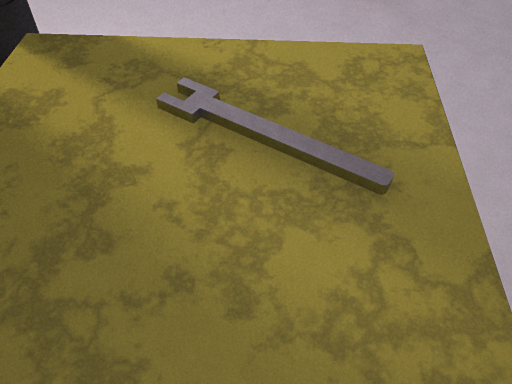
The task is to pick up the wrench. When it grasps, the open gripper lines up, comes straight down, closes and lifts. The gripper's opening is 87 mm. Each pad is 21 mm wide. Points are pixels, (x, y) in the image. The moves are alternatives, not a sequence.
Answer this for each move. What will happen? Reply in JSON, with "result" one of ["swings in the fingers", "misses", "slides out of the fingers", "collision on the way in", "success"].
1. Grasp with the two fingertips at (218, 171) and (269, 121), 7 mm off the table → {"result": "success"}
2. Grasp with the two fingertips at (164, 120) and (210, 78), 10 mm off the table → {"result": "swings in the fingers"}
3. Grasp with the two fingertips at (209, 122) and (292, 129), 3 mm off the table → {"result": "collision on the way in"}
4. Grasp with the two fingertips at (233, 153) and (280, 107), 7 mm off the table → {"result": "success"}
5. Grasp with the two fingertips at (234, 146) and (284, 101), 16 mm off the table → {"result": "misses"}
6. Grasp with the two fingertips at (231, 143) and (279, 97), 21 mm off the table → {"result": "misses"}
